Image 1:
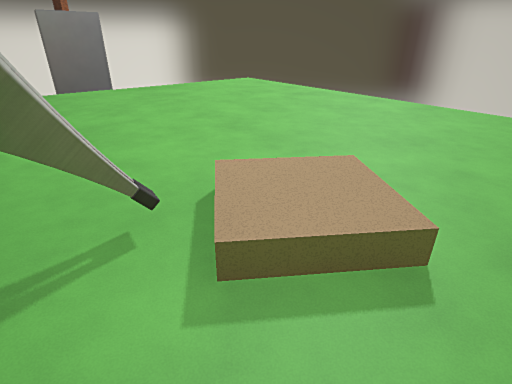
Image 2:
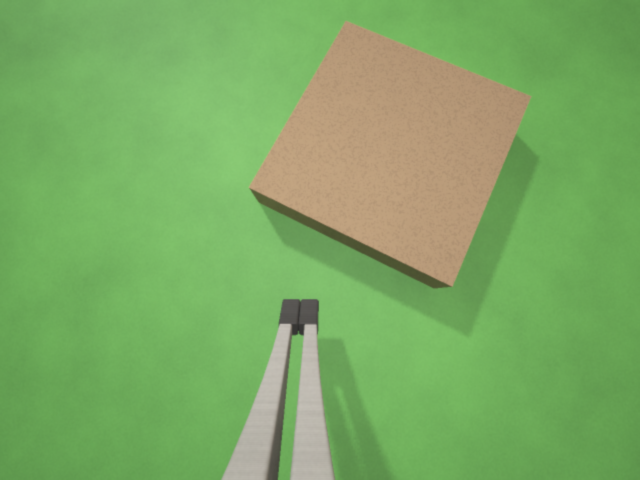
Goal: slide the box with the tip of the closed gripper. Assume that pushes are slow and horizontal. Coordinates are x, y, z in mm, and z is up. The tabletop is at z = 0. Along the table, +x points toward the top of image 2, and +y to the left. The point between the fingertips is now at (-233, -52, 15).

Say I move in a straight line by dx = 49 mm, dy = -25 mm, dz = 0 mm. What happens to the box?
It slides along with almost no turn.
